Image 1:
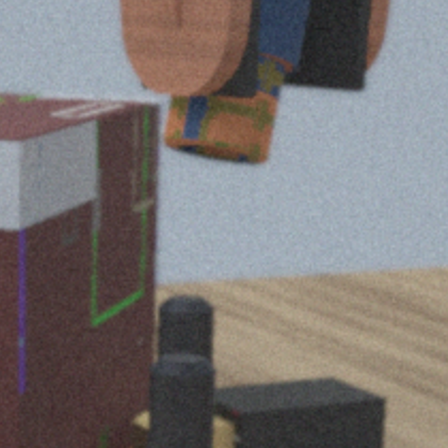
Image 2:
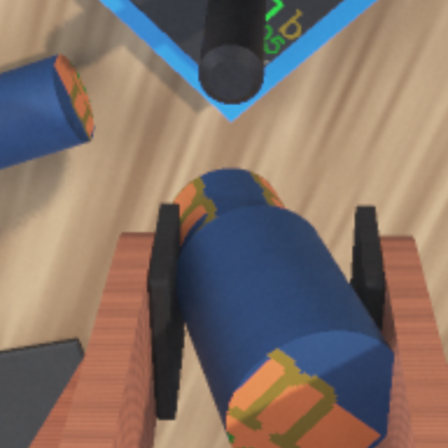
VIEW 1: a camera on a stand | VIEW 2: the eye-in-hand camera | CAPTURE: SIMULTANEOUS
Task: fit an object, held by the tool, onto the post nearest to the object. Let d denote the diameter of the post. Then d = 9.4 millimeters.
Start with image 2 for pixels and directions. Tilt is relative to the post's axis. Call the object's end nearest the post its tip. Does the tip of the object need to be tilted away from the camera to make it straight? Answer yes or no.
no

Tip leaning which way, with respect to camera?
Away from the camera.

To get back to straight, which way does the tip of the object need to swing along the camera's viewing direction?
Toward the camera

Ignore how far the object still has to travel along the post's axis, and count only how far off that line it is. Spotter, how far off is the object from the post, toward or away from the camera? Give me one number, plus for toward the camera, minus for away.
-4.6 mm

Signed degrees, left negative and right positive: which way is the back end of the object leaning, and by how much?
+16°

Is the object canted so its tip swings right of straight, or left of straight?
Left
